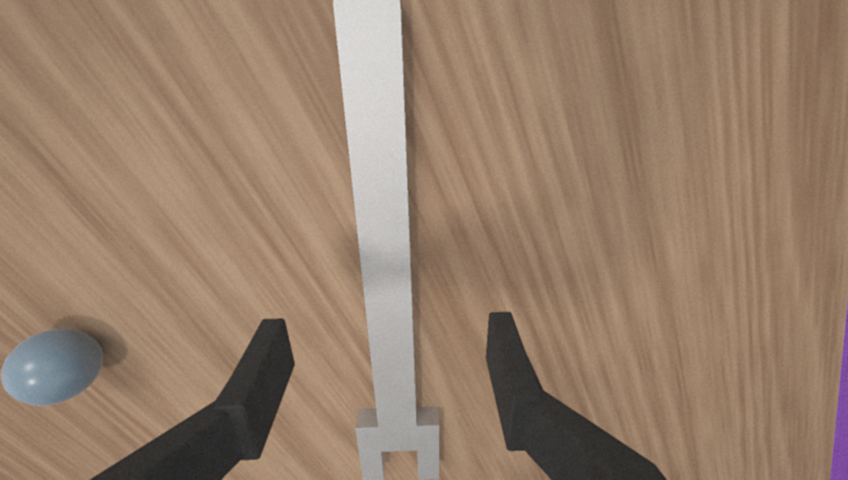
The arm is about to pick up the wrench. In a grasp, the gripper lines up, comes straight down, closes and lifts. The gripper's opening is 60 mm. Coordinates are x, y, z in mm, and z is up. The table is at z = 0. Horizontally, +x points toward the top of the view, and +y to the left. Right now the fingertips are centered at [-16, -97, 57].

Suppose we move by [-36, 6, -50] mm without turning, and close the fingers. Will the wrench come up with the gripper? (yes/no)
yes

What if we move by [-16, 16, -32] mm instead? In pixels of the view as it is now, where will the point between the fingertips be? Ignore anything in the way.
[356, 315]

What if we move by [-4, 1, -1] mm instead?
[385, 344]

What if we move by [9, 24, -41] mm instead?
[333, 250]

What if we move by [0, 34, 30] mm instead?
[235, 428]

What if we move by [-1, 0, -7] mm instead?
[390, 325]

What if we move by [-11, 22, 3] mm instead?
[318, 373]
